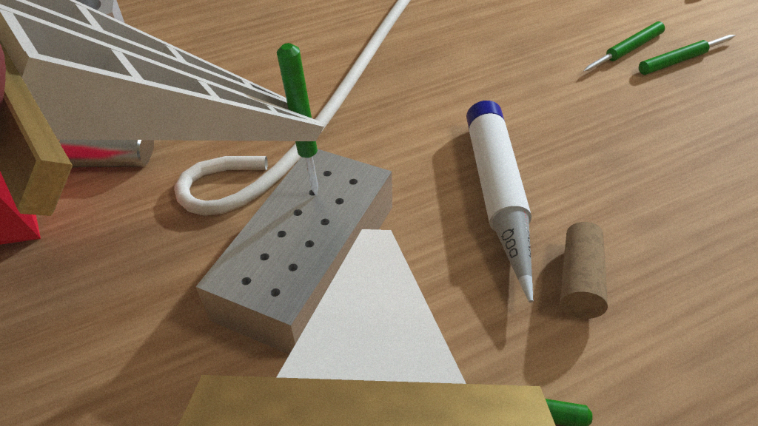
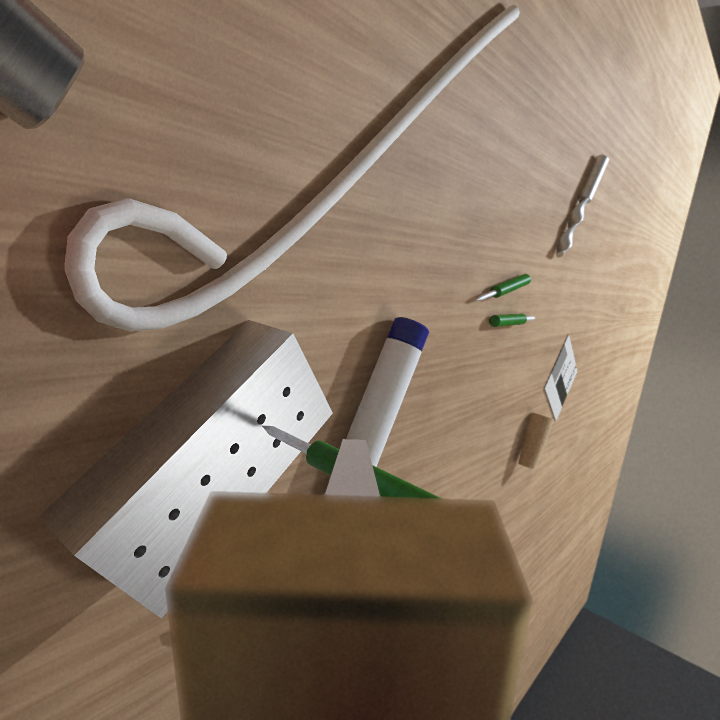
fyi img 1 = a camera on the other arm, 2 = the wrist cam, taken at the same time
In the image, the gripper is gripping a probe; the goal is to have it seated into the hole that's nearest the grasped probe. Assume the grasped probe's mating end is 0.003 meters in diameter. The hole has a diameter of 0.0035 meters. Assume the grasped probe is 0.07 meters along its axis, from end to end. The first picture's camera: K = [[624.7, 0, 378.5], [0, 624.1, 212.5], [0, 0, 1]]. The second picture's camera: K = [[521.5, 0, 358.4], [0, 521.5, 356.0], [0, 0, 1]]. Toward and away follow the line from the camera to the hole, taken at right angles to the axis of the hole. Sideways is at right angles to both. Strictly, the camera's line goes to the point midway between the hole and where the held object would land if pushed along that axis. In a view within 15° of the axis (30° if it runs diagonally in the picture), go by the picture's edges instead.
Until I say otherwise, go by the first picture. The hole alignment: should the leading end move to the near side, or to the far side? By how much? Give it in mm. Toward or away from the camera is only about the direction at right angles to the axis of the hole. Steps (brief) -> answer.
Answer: The first picture: leading end at (316, 195), hole at (312, 192)
The second picture: leading end at (262, 425), hole at (261, 419)
Let g be the gap along the axis, d the offset away from the first picture's camera, and s the offset to the right in the first picture
s ≈ 1.1 mm
In the first picture it looks -1.3 mm out along the axis: 0.71 g + 0.7 d = -1.3
In the second picture it looks 1.7 mm across the axis (down is positive): -0.98 d - 0.21 s = 1.7
Solving: g = 0.1 mm, d = -2.0 mm
Final answer: far side, 2.0 mm

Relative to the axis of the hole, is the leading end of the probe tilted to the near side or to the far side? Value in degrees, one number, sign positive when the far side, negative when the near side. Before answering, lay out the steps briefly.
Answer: Leading end at (316, 195)
50 mm back along its center line: (296, 95)
If it were straight, that would be at (301, 94)
The difference has a component of 0.5 px to the near side
At about 1.72 px/mm, that's 0.5 / 1.72 = 0.3 mm
Its tail end leans asin(0.3 / 50) = 0° that way
Final answer: 0

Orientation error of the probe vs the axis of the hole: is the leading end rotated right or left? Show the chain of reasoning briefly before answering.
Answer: Leading end at (316, 195)
50 mm back along its center line: (296, 95)
If it were straight, that would be at (301, 94)
The difference has a component of 5.1 px left
At about 2.9 px/mm, that's 5.1 / 2.9 = 1.8 mm
Its tail end leans asin(1.8 / 50) = 2° that way, so its leading end points right
Final answer: right
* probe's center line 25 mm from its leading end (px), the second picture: (317, 453)
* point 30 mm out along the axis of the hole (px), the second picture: (332, 452)
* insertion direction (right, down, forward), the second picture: [-0.77, -0.24, 0.60]
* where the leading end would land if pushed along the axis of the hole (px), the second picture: (262, 425)
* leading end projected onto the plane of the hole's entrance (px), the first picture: (316, 195)
